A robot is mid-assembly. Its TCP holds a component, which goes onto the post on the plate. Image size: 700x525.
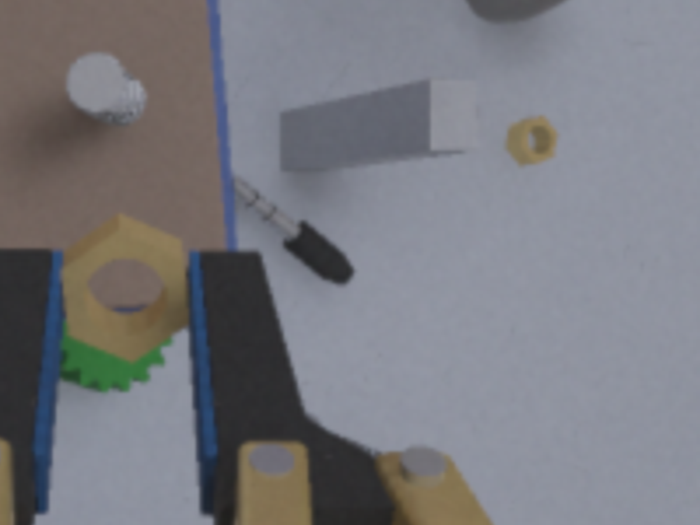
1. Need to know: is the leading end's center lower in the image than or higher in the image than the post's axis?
Lower

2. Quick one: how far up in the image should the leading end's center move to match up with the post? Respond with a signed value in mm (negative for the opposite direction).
29.4

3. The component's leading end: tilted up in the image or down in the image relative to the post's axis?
Up

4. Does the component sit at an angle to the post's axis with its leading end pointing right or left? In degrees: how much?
Left, 6.2 degrees

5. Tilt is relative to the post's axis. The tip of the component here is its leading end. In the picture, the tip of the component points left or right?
left

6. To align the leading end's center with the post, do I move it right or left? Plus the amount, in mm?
Left, 8.0 mm

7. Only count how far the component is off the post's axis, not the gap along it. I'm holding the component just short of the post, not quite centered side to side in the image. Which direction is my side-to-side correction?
Leftward.
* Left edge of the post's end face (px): (66, 83)
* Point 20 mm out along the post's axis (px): (76, 68)
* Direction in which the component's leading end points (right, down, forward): [0.04, -0.33, 0.94]

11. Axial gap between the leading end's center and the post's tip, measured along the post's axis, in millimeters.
Unclear when looking along the axis: about 18 to 38 mm. A side view would settle it.
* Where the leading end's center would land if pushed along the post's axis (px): (145, 266)
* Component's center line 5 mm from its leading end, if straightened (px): (121, 278)
